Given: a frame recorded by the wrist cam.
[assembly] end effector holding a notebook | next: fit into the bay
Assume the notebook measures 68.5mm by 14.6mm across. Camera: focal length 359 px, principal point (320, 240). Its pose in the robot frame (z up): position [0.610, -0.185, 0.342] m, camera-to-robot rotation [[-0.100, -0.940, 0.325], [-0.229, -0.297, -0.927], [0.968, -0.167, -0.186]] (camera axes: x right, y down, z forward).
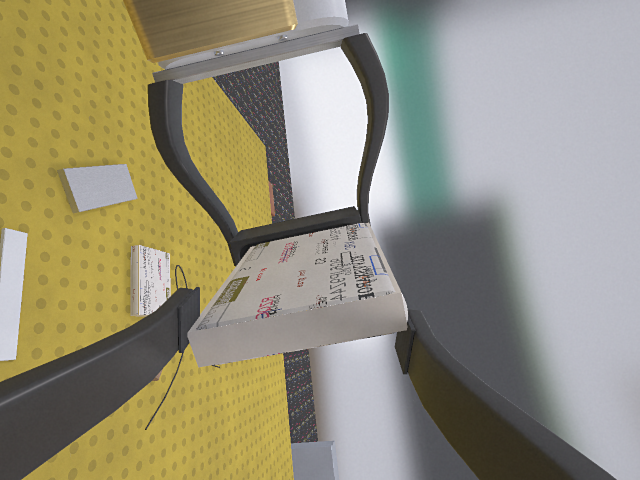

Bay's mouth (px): (298, 248)
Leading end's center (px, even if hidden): (312, 245)
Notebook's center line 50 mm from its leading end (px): (306, 278)
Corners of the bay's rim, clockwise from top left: (236, 247), (354, 221), (360, 249), (244, 273)
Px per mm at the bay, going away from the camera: 1.6
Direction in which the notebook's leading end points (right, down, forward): [0.03, -0.27, 0.96]
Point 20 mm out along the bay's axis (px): (296, 258)
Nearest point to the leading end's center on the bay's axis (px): (297, 252)
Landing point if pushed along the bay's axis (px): (312, 241)
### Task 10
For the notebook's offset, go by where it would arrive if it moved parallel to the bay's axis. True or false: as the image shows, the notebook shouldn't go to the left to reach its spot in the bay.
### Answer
False
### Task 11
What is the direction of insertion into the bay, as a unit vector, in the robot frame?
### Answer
[0.55, -0.82, -0.14]
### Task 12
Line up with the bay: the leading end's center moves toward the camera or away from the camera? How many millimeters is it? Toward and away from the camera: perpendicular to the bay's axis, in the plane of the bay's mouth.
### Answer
Away, 4.9 mm
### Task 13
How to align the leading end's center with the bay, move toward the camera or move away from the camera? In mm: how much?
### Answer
Away, 4.9 mm
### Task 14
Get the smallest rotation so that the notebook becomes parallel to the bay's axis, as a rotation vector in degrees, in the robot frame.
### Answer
[2, 1, -1]
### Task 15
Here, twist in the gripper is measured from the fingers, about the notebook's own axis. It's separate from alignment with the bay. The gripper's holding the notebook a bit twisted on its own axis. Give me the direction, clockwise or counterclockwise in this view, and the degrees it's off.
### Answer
Counterclockwise, 17.6°
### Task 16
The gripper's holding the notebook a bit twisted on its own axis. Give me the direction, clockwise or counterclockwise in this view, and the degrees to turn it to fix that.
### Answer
Clockwise, 17.6°
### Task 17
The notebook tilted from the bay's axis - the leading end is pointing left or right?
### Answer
Right
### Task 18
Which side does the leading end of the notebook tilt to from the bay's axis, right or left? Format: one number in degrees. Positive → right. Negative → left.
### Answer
1.9
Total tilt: 2.3 degrees
